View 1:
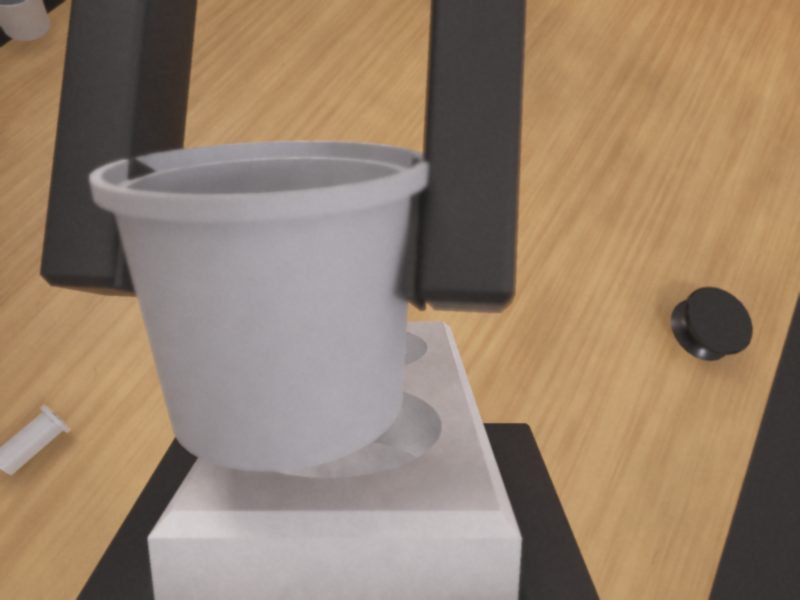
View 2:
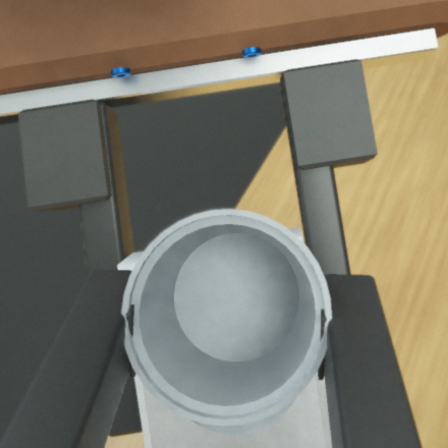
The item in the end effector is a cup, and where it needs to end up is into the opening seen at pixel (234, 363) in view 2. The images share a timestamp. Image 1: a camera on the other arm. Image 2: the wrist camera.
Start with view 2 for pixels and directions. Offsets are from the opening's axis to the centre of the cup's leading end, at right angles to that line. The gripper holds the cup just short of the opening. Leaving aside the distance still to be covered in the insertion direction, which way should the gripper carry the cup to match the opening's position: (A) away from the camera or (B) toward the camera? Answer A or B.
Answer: A

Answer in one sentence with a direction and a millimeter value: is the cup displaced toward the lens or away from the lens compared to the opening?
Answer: It is displaced 18.9 mm toward the lens.

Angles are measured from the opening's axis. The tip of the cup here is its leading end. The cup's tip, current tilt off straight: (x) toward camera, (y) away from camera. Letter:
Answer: y

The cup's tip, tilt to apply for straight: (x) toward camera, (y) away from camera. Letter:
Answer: x

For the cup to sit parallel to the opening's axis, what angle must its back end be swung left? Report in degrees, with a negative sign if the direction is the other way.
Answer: -2

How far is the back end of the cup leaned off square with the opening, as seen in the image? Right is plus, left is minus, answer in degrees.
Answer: -2°
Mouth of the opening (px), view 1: [337, 422]
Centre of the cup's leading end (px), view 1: [290, 398]
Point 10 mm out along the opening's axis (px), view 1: [336, 364]
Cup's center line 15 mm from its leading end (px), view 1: [279, 288]
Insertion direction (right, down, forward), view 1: [0.00, 0.97, 0.24]
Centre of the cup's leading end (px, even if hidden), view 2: [236, 295]
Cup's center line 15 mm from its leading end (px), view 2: [232, 304]
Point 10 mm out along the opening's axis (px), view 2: [231, 379]
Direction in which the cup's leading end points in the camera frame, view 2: [0.00, 0.15, 0.99]
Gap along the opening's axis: 12.3 mm
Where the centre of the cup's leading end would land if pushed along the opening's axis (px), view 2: [239, 282]
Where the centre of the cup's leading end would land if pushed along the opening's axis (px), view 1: [293, 484]

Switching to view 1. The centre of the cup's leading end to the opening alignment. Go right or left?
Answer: Right

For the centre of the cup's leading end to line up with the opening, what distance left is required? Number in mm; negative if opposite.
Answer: -6.7
